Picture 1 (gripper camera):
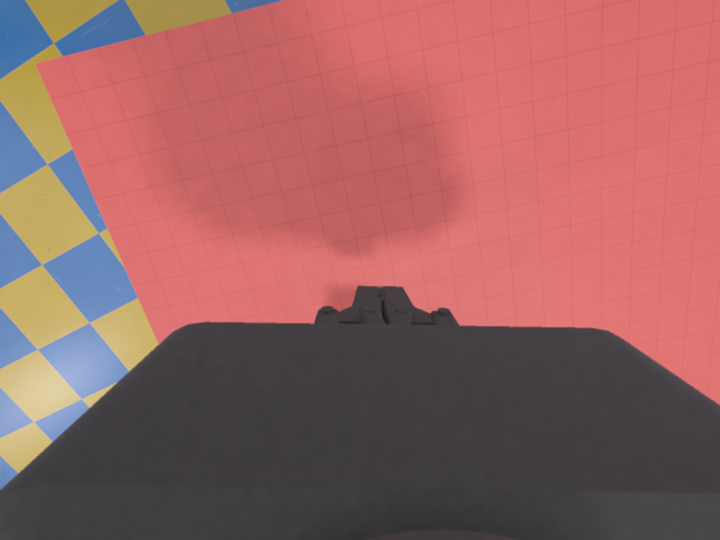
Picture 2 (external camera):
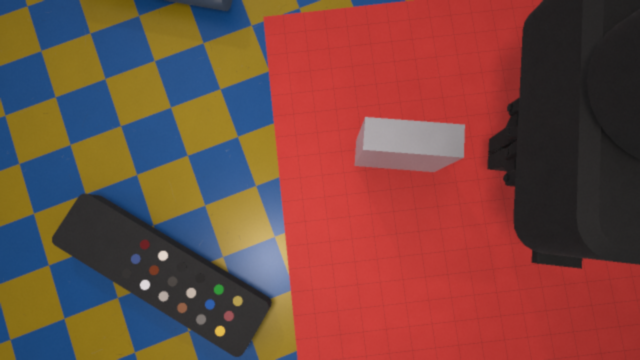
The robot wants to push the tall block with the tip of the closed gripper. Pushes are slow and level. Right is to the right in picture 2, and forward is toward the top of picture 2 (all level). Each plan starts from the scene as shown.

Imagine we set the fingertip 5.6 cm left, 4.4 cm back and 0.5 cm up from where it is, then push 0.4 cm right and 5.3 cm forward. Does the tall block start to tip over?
Yes

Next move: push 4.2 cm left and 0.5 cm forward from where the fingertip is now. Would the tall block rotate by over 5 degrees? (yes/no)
no

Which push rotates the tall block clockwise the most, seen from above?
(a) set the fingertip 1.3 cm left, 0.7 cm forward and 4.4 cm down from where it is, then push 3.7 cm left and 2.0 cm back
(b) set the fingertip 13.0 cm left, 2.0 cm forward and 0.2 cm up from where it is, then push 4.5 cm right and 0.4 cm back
(a)
